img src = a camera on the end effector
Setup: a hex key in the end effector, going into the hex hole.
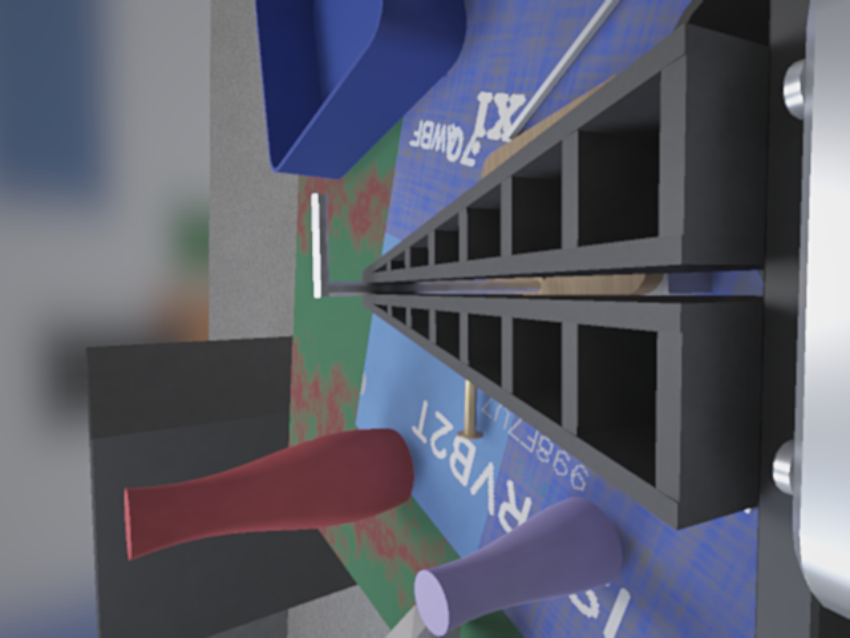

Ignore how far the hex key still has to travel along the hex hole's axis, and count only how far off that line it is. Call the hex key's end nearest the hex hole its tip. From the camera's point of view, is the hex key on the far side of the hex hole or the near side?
The near side

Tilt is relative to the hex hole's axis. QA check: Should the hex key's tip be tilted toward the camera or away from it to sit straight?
The tip should be tilted 2° toward the camera.

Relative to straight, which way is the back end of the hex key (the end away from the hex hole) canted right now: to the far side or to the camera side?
Camera side

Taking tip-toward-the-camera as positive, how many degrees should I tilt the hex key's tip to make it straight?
2 degrees

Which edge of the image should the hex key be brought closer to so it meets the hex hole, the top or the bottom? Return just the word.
top
